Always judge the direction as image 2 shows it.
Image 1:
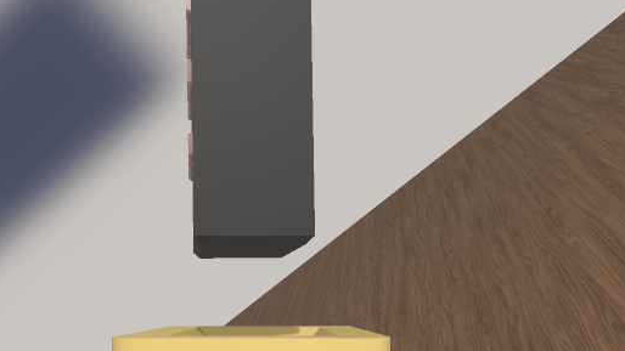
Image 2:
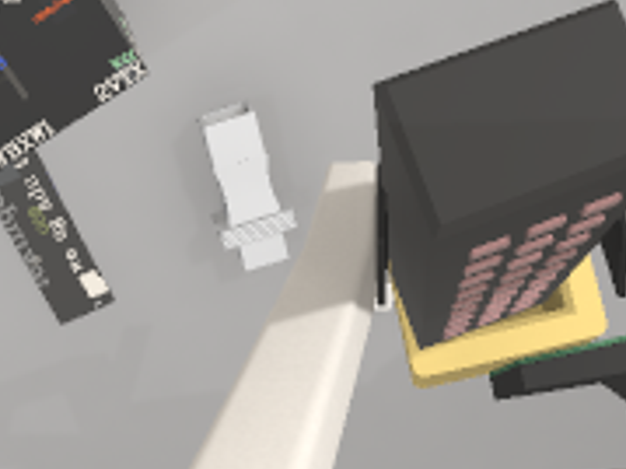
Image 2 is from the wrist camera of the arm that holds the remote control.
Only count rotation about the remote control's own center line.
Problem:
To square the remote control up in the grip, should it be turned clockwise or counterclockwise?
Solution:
clockwise
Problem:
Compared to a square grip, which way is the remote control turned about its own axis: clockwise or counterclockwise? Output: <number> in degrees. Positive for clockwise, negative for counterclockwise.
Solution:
-19.2
